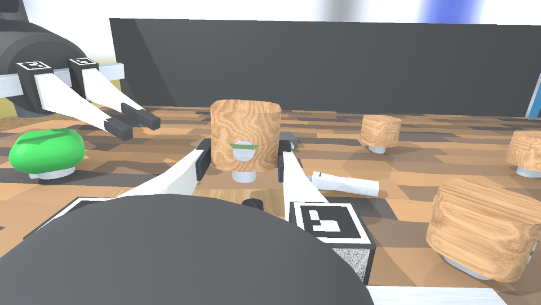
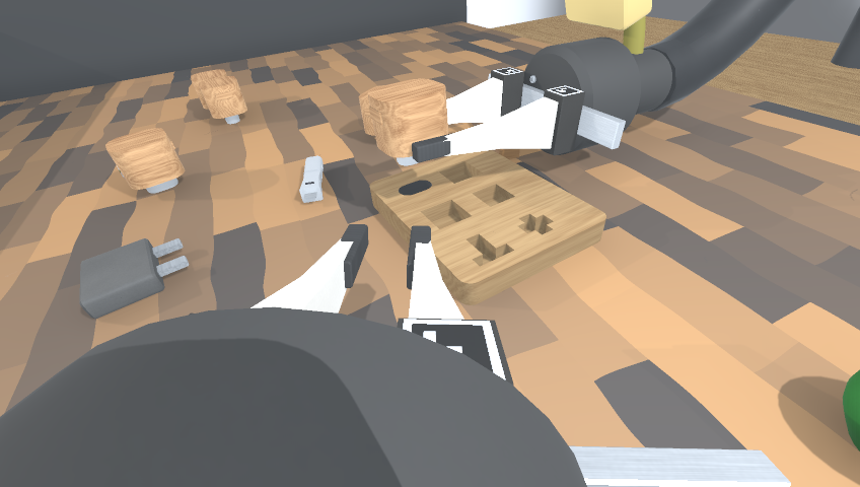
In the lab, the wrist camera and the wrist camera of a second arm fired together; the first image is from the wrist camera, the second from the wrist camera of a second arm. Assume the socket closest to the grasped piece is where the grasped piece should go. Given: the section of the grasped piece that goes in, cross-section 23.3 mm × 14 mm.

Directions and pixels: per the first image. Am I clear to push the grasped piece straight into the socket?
No. Tilt the grasped piece's top 3° left, pivoting on its tip. Shift the grasped piece 4.6 mm right. Then slide it straight in.
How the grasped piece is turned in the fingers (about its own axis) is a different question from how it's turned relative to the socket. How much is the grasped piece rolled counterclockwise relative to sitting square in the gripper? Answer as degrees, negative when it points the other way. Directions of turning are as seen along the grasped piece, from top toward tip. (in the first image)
2
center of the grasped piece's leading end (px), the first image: (244, 174)
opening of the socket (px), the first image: (252, 207)
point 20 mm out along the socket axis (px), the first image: (252, 178)
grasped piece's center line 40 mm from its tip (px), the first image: (247, 108)
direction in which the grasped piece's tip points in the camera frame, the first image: [-0.07, 0.94, 0.33]
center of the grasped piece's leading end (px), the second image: (415, 158)
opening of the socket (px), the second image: (415, 187)
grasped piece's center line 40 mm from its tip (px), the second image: (406, 92)
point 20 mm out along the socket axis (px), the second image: (412, 160)
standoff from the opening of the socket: 22.6 mm
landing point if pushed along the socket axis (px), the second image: (418, 190)
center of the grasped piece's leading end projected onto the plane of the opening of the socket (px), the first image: (245, 207)
